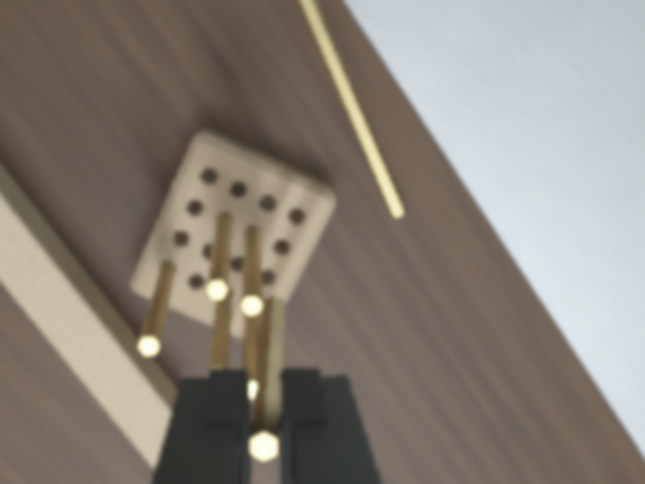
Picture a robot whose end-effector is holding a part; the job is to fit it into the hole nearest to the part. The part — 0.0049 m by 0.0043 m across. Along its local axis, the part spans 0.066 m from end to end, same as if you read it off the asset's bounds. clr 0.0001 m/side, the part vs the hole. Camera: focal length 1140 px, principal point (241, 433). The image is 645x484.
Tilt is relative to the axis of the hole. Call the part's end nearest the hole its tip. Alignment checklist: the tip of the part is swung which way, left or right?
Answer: right
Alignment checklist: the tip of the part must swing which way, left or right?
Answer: left
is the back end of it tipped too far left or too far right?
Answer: left
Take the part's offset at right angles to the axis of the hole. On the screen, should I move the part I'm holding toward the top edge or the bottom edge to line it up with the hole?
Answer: bottom
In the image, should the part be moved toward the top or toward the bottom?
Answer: Bottom
